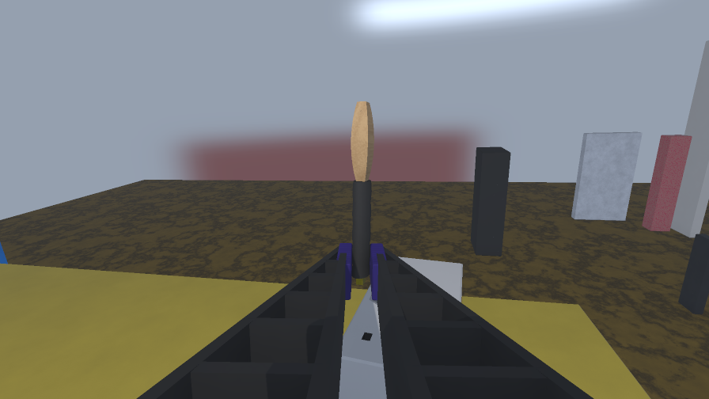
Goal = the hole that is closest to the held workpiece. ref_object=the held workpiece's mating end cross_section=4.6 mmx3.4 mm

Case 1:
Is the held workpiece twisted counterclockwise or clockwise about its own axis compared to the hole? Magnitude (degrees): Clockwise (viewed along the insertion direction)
Hard to tell from this view: somewhere between 30.0° clockwise and 7.0° counterclockwise. A closer look or another angle would help.
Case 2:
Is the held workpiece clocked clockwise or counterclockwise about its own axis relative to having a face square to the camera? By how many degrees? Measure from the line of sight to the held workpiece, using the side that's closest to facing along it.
Can't tell exactly from this view: probably between 24.0° clockwise and 13.0° counterclockwise. A closer look or another angle would help.
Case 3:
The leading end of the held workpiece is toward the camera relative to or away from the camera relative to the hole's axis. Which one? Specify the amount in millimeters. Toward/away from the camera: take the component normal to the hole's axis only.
0.8 mm away
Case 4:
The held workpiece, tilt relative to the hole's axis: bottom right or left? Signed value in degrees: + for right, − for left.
-2.8
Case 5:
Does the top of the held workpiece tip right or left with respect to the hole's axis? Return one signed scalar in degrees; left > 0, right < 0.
-2.8
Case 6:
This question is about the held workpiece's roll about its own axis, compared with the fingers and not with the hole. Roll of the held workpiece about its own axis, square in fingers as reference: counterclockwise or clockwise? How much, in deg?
Unclear from this view: somewhere between 36.0° clockwise and 1.0° counterclockwise. I'd look again from closer, or from another side.
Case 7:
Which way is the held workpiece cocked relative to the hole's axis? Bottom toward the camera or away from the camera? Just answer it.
Toward
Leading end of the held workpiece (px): [360, 283]
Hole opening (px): [367, 336]
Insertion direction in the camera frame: [0.04, 0.96, 0.27]
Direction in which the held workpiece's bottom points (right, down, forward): [-0.01, 0.99, 0.16]
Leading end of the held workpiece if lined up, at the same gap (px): [365, 283]
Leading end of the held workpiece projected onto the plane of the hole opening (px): [362, 335]
